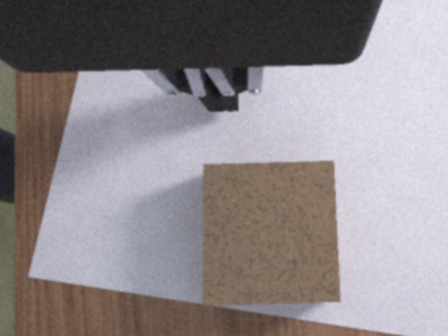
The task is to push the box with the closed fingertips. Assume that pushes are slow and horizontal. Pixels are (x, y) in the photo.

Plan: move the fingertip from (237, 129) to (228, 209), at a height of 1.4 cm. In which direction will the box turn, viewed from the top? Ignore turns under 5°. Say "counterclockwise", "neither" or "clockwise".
counterclockwise
